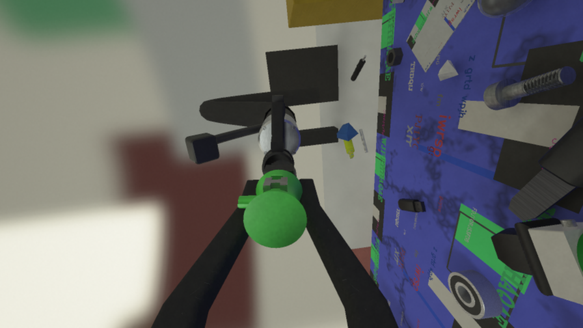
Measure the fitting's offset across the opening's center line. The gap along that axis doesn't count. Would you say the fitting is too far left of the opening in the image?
No

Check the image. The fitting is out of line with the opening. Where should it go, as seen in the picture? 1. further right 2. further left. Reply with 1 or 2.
2

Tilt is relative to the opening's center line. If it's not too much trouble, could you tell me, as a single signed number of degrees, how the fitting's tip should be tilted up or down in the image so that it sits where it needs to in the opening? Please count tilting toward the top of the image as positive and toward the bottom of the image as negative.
-5.0°

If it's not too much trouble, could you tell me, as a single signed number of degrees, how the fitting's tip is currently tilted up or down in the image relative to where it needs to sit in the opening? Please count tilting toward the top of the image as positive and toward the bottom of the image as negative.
+5.0°

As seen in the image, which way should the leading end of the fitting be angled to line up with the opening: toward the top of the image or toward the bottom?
bottom

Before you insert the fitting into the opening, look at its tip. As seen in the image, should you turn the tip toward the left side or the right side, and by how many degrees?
The left side, 2.1 degrees
